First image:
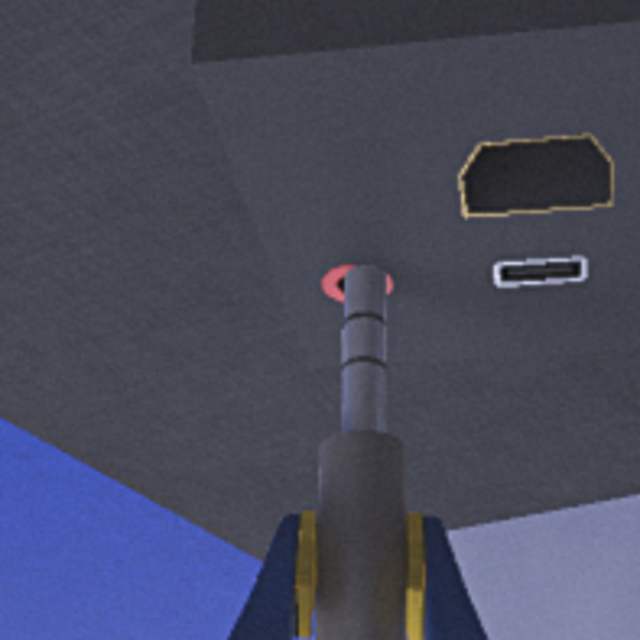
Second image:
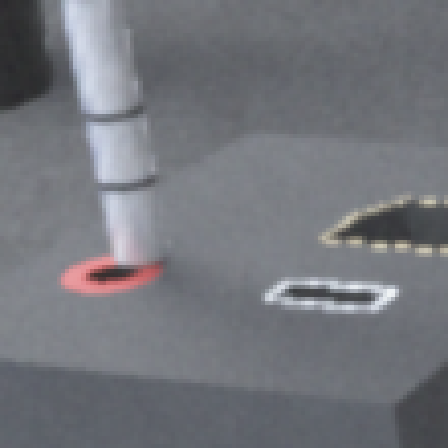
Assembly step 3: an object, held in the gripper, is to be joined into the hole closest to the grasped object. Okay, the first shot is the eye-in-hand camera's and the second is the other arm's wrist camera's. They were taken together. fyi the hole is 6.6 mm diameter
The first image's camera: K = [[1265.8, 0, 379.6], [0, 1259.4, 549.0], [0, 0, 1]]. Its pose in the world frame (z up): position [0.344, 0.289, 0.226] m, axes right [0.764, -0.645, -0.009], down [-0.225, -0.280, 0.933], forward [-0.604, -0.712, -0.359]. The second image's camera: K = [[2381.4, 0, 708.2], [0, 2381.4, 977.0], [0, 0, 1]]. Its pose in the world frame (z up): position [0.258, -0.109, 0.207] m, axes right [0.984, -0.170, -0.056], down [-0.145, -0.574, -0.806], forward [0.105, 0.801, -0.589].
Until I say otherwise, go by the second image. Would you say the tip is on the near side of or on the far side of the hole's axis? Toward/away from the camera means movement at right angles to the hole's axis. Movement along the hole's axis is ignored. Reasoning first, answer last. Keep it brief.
The second image: tip at [143, 263], hole at [112, 274]
The first image: tip at [365, 271], hole at [357, 284]
Let g be the gap along the axis, d the offset away from the second image's camera, and s the offset to the right in the second image
s ≈ 3.6 mm
In the second image it looks 0.7 mm out along the axis: 0.95 g + 0.31 d = 0.7
In the first image it looks 1.2 mm across the axis (right is positive): -0.73 d + 0.68 s = 1.2
Solving: g = 0.2 mm, d = 1.7 mm
=> far side
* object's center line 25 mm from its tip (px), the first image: [363, 417]
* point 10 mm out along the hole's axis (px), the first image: [356, 340]
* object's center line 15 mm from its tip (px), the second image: [116, 128]
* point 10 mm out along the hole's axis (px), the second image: [94, 185]
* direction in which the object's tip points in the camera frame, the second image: [0.06, 0.81, 0.59]
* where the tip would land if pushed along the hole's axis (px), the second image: [143, 264]
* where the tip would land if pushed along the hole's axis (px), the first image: [365, 270]
